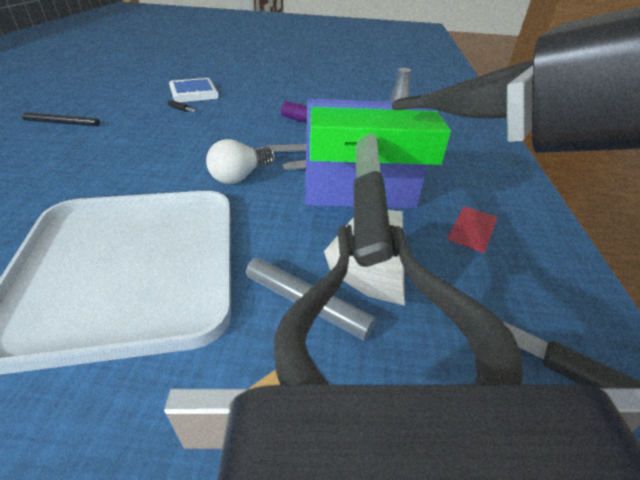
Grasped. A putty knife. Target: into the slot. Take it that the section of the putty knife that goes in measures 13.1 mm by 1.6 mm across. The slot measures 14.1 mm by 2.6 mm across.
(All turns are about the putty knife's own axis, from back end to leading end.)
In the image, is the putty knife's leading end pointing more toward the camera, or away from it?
Away
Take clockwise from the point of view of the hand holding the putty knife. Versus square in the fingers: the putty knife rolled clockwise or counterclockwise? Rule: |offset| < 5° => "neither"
Counterclockwise
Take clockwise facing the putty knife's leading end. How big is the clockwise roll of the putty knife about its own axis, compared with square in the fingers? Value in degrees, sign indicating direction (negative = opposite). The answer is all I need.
30
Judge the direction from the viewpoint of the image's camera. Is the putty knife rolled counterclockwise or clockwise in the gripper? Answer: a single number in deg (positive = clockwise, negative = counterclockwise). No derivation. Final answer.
-30
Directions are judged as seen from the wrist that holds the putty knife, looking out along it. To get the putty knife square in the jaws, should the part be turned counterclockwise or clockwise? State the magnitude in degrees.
Clockwise, 30°
